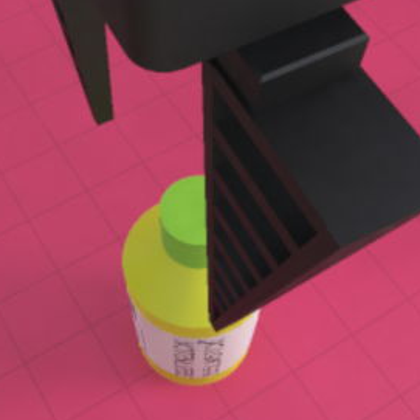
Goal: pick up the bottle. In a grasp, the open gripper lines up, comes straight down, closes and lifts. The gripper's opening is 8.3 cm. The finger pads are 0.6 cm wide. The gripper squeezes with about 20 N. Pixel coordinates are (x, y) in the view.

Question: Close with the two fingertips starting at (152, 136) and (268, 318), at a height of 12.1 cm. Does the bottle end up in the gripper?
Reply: Yes
